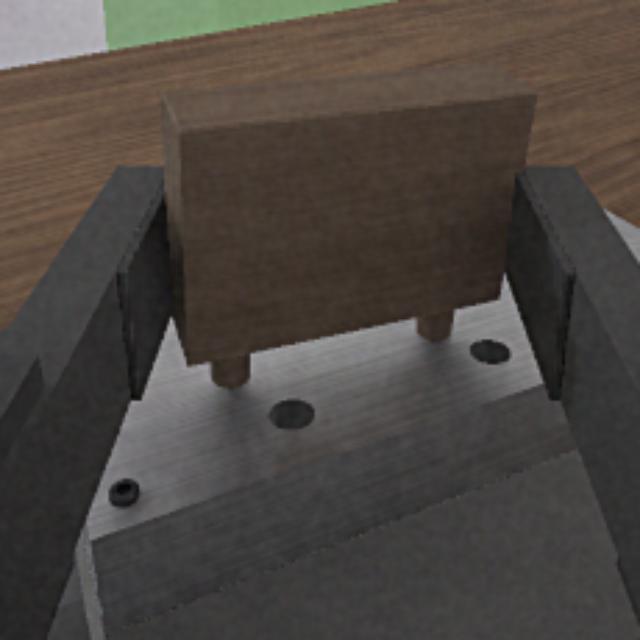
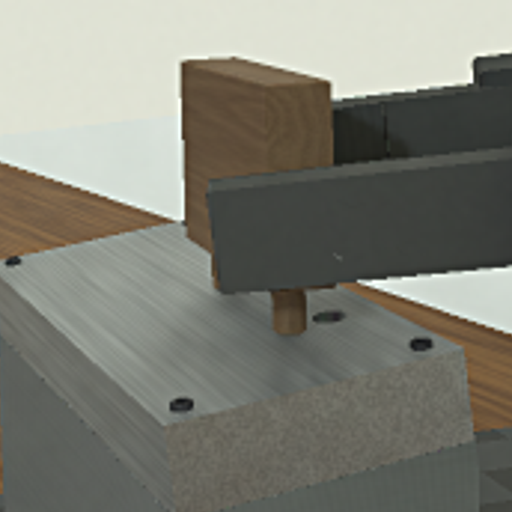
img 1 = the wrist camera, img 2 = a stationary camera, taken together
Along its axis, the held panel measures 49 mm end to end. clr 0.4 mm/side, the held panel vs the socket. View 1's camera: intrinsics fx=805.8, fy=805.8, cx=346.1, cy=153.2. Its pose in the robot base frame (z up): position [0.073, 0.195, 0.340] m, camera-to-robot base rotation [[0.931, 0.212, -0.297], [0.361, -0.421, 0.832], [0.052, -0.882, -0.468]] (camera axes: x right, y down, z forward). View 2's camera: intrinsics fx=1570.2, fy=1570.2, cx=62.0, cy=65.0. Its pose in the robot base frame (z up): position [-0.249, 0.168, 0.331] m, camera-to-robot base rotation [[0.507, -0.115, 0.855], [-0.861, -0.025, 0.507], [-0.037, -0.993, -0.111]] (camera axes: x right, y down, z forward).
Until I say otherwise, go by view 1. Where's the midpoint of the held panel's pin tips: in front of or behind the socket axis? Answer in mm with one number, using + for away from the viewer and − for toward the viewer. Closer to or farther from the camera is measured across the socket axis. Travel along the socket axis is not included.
6.0

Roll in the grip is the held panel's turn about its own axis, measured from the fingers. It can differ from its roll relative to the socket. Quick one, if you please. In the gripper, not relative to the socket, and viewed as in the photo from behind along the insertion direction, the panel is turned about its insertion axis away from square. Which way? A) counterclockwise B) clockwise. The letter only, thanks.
A

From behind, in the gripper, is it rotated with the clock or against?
against

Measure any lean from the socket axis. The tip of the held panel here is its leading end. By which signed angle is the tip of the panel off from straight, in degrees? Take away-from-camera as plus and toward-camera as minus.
+5°

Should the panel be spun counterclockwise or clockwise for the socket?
Counterclockwise

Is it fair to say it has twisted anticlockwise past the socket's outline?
No

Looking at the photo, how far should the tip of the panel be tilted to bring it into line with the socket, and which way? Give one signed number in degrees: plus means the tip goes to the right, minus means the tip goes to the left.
4°

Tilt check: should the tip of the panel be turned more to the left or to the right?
right

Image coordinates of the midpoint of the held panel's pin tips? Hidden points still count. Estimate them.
(336, 353)

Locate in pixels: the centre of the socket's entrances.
(396, 381)

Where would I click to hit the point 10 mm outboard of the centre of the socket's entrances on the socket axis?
(398, 330)

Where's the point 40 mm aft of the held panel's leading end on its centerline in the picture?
(352, 146)

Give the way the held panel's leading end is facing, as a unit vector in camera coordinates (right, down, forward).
[-0.06, 0.89, 0.46]

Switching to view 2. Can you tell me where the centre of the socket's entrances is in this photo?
(289, 294)

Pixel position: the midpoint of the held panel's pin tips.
(257, 308)

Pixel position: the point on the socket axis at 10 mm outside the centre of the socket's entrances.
(283, 248)

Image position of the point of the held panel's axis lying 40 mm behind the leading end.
(250, 113)

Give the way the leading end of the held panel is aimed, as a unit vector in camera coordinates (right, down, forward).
[0.04, 0.99, 0.10]

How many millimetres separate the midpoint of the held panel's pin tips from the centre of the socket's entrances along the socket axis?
0.8 mm

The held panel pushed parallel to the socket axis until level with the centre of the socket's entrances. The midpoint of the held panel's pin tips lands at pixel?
(257, 312)

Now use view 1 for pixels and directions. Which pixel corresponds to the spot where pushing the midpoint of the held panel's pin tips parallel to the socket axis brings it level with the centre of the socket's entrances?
(336, 357)

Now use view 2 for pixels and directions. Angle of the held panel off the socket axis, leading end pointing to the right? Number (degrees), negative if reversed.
-6

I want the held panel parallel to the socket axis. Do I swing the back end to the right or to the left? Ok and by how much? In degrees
left, 6°

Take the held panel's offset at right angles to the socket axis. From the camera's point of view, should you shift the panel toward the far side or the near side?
The far side

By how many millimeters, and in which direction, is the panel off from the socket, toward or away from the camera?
9.5 mm toward the camera

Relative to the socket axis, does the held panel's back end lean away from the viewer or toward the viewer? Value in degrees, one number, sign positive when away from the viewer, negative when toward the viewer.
3

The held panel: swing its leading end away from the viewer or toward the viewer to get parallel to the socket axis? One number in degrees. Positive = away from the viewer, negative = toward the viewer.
3
